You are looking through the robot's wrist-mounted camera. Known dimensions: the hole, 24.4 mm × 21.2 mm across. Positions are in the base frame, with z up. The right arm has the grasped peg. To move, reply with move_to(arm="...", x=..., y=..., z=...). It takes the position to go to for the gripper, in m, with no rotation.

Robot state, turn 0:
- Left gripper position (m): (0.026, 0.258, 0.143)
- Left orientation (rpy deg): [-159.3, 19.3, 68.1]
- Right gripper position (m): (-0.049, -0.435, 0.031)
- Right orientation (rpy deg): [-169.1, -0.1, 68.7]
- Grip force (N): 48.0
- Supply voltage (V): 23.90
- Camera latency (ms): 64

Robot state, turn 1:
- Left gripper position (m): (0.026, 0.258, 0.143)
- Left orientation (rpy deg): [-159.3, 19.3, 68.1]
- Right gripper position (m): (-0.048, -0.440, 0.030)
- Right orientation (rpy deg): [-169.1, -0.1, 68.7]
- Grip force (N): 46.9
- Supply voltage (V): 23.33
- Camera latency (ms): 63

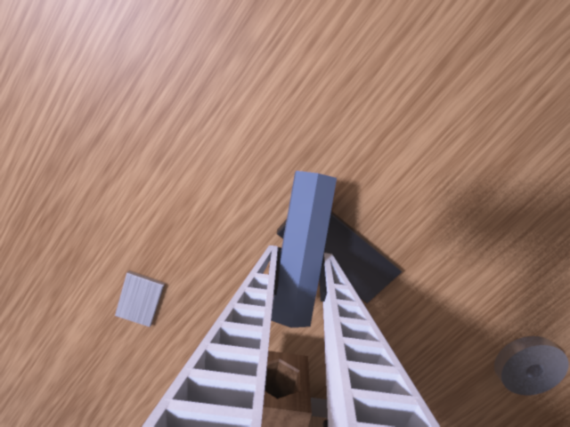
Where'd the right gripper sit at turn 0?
(-0.049, -0.435, 0.031)

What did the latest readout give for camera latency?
63 ms

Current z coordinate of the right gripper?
0.030 m

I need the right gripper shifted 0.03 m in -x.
move_to(arm="right", x=-0.078, y=-0.440, z=0.030)
